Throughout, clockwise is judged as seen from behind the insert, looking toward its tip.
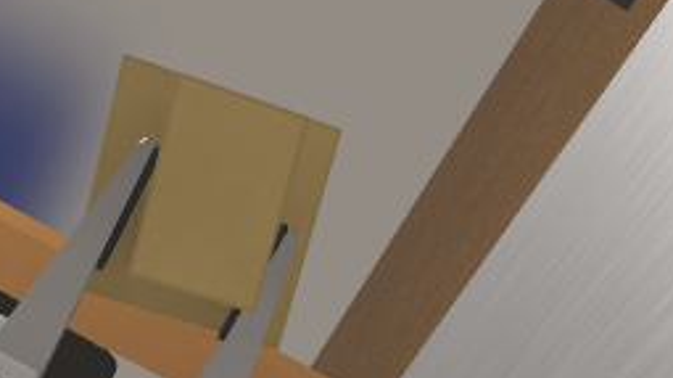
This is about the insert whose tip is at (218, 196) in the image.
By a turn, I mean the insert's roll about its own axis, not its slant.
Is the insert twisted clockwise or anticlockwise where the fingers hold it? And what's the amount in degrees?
13° clockwise

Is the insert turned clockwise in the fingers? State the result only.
Yes
